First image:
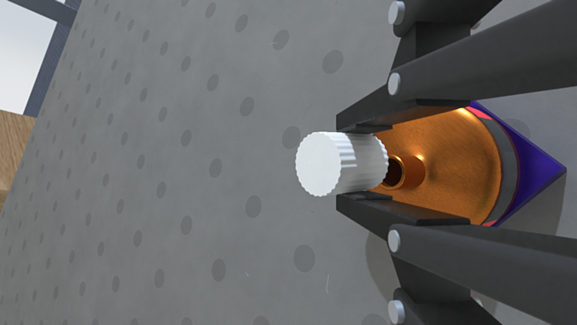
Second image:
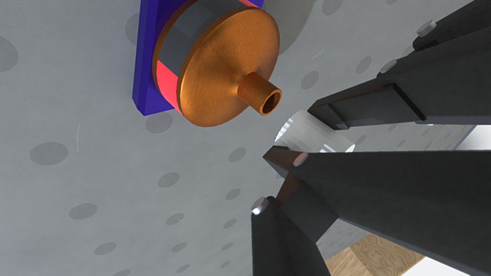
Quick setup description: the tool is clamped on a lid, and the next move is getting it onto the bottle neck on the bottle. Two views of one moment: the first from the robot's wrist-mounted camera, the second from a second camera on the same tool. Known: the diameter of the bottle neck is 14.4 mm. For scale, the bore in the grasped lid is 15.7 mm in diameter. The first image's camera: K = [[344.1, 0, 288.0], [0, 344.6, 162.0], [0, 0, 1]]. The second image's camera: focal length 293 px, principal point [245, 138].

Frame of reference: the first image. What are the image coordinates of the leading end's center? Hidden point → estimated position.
[364, 161]
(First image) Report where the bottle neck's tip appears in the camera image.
[388, 172]
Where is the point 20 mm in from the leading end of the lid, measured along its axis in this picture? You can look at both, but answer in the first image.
[327, 163]
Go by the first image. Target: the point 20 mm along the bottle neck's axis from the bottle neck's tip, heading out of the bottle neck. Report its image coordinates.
[357, 173]
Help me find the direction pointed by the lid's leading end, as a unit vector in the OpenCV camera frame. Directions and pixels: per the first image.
[0.76, -0.03, 0.64]
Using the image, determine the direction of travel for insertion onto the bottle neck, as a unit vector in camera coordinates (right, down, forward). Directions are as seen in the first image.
[0.77, 0.00, 0.64]
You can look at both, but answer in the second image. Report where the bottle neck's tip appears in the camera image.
[271, 103]
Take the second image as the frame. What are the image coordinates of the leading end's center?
[290, 130]
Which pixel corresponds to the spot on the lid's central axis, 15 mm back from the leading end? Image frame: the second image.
[318, 150]
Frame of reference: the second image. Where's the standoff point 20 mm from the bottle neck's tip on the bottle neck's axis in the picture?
[305, 129]
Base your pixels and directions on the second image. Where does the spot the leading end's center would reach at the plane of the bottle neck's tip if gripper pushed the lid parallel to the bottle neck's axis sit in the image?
[265, 110]
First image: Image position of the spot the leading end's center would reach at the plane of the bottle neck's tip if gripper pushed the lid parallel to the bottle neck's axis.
[388, 161]
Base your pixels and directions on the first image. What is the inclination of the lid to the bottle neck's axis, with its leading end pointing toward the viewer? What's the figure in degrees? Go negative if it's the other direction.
0
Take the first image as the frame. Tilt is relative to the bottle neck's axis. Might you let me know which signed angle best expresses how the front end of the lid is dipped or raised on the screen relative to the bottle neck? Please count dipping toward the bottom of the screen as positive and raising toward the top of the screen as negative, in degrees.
-2°
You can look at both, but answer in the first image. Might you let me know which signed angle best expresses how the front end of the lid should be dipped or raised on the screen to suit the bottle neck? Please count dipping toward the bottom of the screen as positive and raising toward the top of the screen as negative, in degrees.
+2°
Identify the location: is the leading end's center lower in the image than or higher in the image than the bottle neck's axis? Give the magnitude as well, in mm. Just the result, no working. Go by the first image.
higher, 4 mm
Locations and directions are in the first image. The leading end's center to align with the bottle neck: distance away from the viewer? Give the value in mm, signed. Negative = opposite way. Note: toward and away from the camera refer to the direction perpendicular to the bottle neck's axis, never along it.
0
